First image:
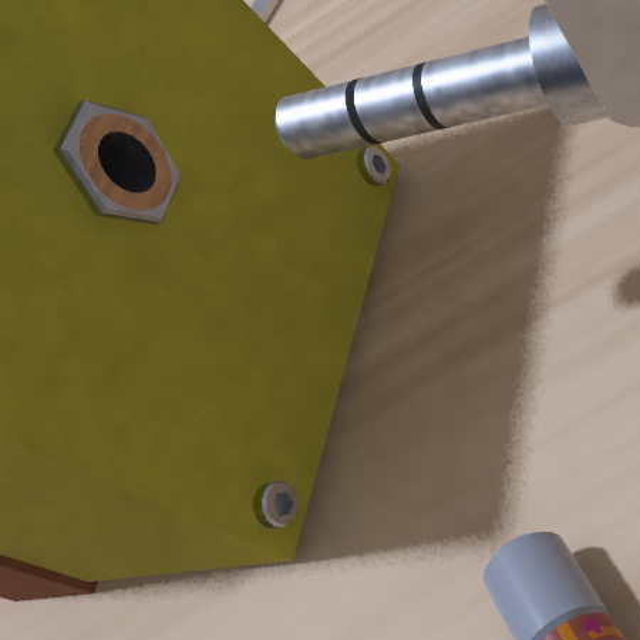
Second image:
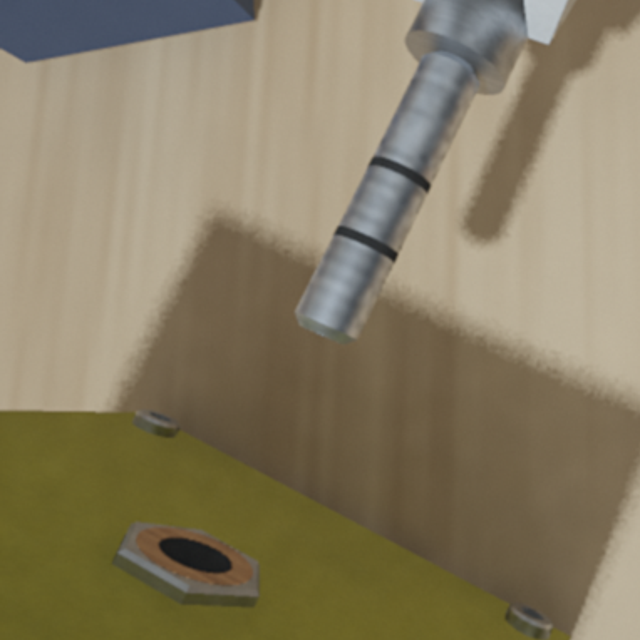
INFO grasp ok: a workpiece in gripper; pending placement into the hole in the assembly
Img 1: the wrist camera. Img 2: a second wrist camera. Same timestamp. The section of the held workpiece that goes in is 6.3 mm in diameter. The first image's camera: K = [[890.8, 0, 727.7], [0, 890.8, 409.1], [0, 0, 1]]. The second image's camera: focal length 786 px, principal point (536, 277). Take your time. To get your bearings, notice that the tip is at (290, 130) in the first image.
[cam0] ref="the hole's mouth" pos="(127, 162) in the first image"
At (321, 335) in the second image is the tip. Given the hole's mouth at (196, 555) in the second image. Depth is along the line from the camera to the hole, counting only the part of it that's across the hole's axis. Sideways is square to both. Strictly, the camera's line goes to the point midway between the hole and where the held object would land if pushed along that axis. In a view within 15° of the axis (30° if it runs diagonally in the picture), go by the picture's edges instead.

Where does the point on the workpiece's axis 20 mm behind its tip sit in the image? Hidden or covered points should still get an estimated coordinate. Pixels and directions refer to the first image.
(462, 89)
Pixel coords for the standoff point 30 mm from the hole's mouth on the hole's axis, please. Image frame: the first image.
(344, 96)
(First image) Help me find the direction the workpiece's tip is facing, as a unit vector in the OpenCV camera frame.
[-0.96, 0.13, 0.24]
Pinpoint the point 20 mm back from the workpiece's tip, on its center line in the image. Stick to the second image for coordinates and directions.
(412, 150)
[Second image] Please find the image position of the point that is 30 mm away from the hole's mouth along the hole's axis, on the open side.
(343, 254)
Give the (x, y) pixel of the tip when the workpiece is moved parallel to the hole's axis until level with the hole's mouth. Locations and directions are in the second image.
(213, 558)
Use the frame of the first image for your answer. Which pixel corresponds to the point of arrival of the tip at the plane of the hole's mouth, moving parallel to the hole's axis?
(133, 177)
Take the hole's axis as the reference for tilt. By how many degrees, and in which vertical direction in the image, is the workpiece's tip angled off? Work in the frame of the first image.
3° up
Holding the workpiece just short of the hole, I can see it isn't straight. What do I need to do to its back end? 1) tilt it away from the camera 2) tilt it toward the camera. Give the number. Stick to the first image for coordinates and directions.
2
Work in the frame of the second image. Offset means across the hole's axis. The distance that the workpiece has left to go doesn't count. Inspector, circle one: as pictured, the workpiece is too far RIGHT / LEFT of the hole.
Right
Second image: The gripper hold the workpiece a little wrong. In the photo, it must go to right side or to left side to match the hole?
Left side
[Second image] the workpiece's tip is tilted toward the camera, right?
yes
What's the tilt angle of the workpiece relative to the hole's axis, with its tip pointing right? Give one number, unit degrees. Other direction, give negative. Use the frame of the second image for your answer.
0
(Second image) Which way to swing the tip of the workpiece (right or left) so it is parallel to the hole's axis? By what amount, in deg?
0°
